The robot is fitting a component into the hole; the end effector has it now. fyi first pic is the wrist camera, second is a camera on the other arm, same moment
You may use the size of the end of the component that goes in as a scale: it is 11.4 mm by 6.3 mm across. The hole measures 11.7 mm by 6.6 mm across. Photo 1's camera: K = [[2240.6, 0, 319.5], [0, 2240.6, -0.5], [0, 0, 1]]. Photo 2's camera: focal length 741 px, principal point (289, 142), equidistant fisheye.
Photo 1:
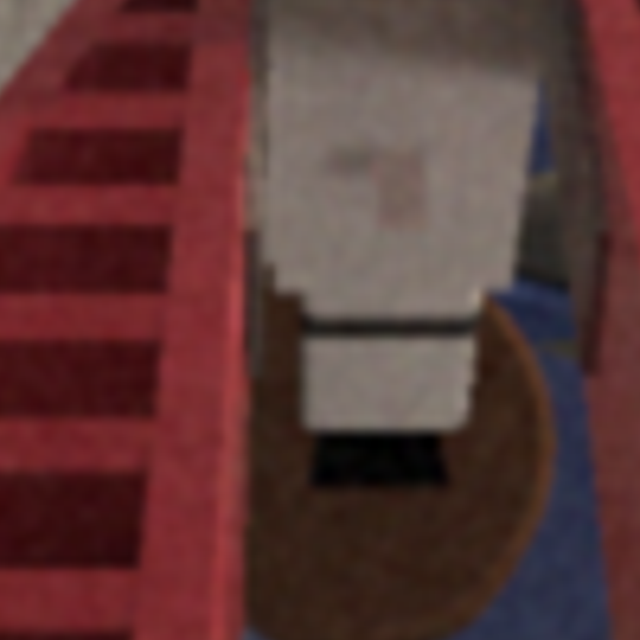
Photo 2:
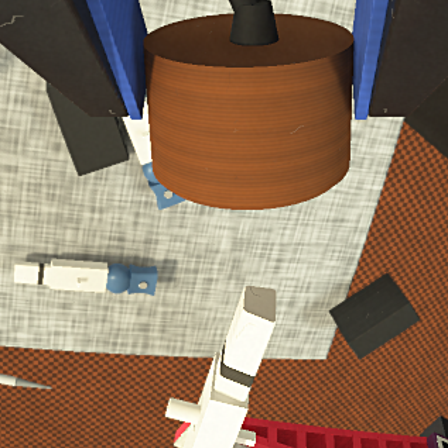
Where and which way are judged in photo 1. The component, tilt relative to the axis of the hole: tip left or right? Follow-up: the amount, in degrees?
Left, 1°
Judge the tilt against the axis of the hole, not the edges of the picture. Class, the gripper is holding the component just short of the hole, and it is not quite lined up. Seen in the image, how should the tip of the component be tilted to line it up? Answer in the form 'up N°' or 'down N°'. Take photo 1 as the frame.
up 18°
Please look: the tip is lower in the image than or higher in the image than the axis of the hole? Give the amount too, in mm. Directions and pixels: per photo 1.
Lower, 0.1 mm
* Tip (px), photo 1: (382, 389)
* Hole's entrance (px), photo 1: (378, 448)
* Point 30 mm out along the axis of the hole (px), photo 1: (381, 378)
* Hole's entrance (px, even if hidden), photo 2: (256, 171)
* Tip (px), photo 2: (260, 301)
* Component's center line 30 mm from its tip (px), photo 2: (218, 415)
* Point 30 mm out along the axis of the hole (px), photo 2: (260, 318)
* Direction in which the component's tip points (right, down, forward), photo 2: [0.31, -0.88, -0.35]
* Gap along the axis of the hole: 26.2 mm
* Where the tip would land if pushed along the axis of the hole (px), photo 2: (257, 172)
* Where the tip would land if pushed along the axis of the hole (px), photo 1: (379, 449)
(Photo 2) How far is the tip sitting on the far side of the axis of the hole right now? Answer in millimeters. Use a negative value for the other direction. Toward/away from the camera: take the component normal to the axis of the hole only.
-0.1
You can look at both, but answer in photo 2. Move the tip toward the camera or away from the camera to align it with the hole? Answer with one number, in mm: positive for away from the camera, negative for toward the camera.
+0.1
